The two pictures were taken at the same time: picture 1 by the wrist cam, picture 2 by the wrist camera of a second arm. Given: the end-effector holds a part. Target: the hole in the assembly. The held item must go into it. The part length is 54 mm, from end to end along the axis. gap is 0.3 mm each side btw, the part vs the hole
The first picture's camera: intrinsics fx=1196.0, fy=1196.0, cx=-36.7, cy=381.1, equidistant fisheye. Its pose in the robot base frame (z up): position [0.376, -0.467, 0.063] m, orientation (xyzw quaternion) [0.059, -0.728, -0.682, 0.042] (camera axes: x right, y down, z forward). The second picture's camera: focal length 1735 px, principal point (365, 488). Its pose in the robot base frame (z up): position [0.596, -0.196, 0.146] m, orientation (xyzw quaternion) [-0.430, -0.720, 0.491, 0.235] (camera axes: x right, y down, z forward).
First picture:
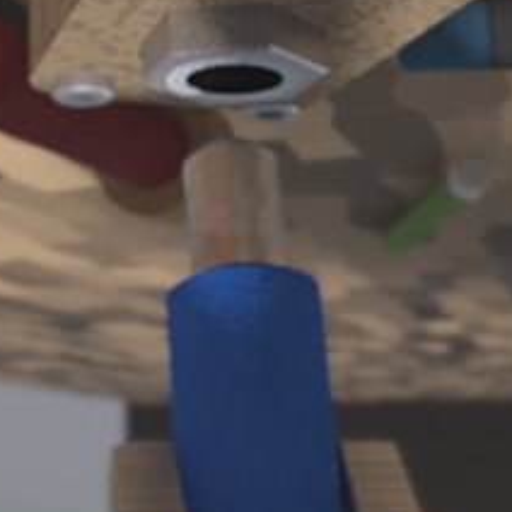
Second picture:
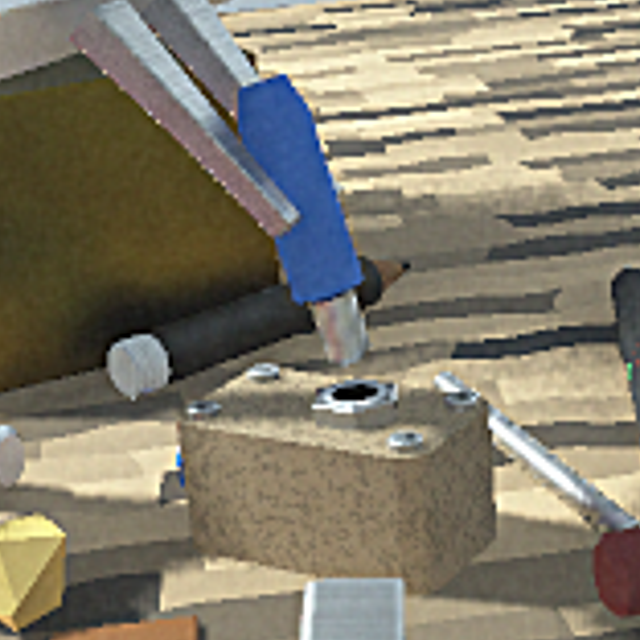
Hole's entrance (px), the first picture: (234, 79)
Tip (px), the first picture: (229, 153)
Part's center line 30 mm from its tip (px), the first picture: (256, 475)
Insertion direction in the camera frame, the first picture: [0.02, -1.00, 0.07]
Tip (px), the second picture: (351, 359)
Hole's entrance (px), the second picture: (354, 393)
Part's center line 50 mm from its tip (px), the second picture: (268, 101)
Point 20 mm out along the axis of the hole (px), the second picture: (345, 293)
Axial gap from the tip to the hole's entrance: 7 mm
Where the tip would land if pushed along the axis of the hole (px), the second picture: (354, 394)
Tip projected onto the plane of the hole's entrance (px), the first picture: (226, 80)
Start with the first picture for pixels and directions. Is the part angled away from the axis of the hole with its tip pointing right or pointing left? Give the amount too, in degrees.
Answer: Left, 4°
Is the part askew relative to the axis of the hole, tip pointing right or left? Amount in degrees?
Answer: Left, 4°
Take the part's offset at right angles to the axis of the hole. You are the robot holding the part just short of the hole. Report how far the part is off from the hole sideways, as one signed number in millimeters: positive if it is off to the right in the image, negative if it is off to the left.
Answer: -1 mm
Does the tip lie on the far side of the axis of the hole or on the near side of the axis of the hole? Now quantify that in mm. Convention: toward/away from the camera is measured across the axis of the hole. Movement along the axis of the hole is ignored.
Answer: 0 mm
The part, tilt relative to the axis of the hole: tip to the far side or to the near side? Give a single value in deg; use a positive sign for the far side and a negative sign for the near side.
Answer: 14
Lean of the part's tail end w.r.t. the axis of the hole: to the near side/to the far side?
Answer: Near side
